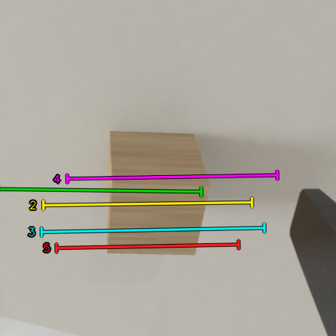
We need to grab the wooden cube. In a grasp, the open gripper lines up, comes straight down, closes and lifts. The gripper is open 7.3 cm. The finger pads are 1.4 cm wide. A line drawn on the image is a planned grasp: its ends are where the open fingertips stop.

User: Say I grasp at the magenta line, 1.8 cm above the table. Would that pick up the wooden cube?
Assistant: Yes.
